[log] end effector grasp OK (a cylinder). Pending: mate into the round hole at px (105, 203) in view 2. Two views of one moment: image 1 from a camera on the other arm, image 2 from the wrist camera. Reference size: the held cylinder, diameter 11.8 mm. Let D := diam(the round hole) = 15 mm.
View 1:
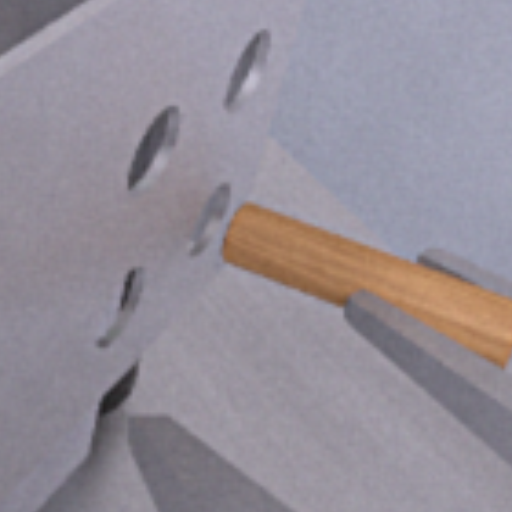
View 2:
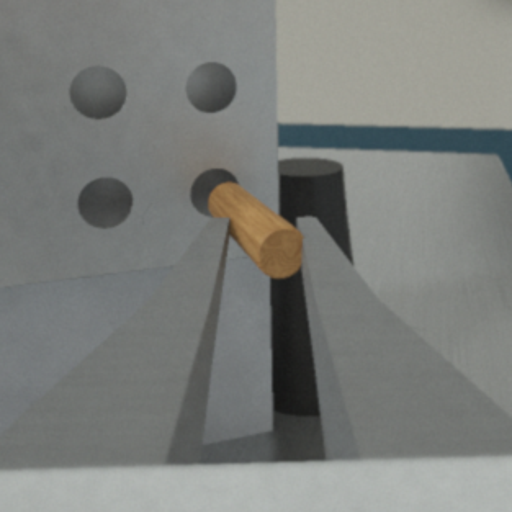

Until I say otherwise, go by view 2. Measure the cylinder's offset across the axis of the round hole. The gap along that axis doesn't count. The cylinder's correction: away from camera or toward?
Toward the camera.
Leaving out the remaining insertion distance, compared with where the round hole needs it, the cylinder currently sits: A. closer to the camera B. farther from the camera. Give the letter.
B
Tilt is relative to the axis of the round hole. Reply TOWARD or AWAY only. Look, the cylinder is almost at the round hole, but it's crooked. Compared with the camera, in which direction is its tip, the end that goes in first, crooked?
AWAY
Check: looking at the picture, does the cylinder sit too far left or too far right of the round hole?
Too far right
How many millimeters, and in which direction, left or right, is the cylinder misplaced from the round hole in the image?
32.3 mm, right
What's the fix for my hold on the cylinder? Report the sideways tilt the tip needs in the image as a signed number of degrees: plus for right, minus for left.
4°
